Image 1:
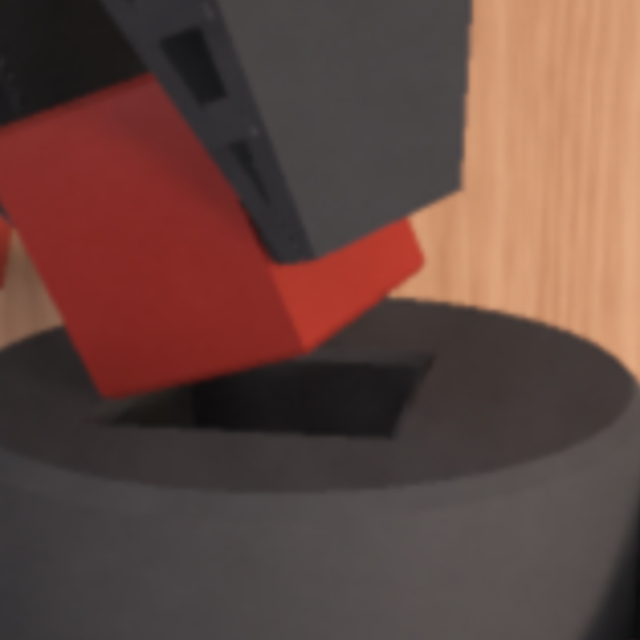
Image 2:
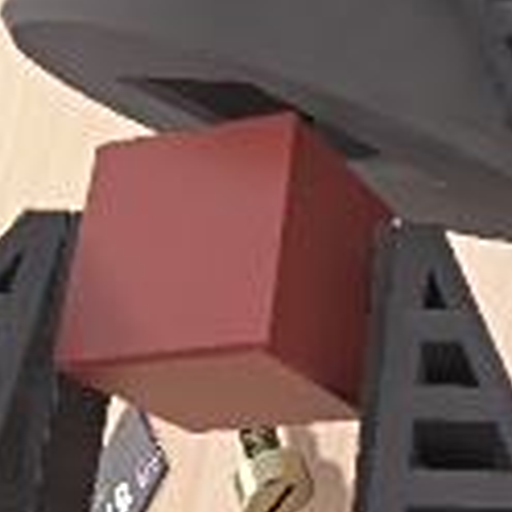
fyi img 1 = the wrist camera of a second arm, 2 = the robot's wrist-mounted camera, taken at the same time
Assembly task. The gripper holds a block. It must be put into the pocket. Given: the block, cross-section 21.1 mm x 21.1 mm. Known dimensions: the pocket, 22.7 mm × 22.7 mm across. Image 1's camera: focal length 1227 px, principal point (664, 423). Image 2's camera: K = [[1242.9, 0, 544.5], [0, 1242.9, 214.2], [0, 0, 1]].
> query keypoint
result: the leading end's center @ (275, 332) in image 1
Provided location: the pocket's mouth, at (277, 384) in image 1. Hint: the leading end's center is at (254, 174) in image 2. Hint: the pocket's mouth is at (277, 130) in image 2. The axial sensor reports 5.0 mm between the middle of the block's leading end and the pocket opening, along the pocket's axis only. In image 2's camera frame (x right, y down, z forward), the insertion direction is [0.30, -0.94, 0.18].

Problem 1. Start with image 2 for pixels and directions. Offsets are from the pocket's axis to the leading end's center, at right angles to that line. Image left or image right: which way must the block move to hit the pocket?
Image right
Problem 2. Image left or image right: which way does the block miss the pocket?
Image left
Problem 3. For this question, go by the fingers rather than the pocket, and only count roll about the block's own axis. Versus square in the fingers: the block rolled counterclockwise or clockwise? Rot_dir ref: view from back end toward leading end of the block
counterclockwise
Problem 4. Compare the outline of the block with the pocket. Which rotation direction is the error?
Clockwise
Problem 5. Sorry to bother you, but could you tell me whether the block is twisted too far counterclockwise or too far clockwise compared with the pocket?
Clockwise
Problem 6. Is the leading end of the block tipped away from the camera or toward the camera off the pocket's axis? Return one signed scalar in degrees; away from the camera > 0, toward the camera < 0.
19
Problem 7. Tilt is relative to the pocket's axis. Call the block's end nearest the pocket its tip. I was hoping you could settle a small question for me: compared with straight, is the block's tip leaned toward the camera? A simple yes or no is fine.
No
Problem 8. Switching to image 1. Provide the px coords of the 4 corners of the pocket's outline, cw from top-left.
(97, 419), (188, 342), (423, 355), (384, 434)
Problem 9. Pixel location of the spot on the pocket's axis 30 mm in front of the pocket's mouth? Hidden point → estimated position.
(264, 32)
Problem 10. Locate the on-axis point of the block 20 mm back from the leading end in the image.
(172, 109)
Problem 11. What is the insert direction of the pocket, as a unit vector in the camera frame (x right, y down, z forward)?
[-0.07, 0.94, 0.33]
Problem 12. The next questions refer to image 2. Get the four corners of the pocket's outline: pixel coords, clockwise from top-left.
(123, 80), (251, 87), (430, 180), (297, 164)
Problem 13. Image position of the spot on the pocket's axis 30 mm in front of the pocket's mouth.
(169, 421)
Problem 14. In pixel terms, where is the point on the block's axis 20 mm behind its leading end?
(227, 367)
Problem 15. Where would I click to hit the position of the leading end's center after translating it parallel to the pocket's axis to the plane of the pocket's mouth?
(271, 128)
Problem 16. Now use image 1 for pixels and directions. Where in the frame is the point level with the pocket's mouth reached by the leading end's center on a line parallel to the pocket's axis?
(277, 386)
